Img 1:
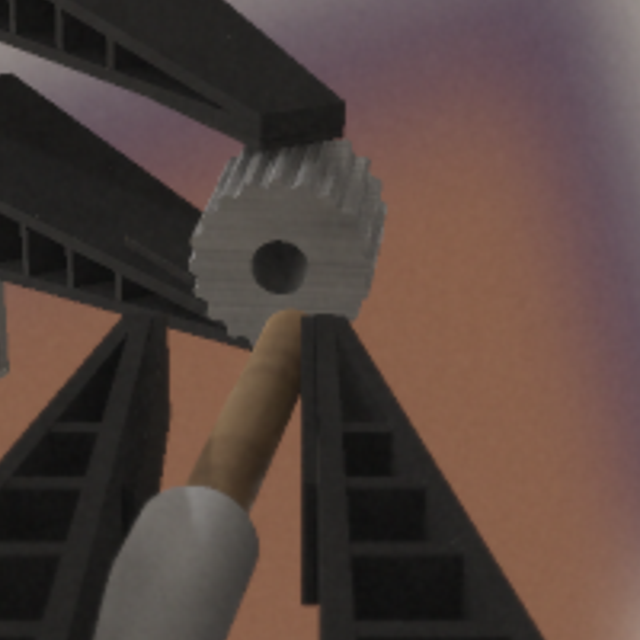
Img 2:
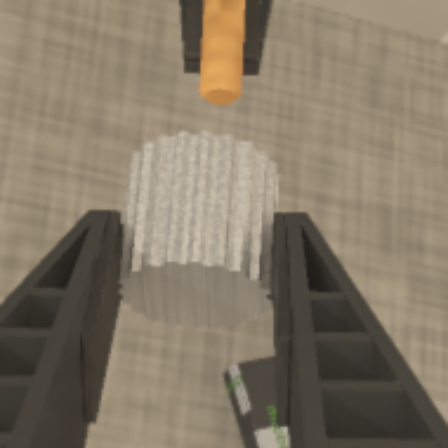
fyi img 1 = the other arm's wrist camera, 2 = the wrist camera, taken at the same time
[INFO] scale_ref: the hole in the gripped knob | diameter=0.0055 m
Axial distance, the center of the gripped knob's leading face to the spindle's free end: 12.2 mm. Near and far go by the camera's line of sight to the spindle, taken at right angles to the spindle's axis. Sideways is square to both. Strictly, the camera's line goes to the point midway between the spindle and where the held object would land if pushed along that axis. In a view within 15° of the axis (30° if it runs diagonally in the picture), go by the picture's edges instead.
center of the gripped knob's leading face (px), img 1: (279, 267)
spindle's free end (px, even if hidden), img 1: (294, 333)
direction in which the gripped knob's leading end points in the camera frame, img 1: [-0.13, 0.41, -0.90]
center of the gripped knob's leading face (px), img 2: (204, 171)
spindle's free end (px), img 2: (220, 97)
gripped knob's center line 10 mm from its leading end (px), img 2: (198, 246)
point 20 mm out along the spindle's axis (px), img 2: (213, 244)
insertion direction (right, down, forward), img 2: [0.04, -0.91, 0.42]
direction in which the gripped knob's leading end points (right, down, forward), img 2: [0.06, -0.88, 0.46]
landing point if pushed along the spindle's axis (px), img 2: (208, 81)
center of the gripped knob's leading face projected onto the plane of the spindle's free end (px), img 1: (254, 316)
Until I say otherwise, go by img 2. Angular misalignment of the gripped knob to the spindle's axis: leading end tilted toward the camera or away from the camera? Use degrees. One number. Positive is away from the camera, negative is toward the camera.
+3
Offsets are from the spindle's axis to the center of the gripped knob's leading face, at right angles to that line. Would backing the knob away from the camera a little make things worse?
No
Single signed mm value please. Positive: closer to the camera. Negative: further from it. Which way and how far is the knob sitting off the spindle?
3.5
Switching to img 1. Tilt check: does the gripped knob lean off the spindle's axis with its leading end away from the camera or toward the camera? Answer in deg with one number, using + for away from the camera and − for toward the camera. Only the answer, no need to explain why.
0
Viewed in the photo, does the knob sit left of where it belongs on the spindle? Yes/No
Yes
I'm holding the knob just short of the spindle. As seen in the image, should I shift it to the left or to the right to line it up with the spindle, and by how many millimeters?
To the right, 3.8 mm
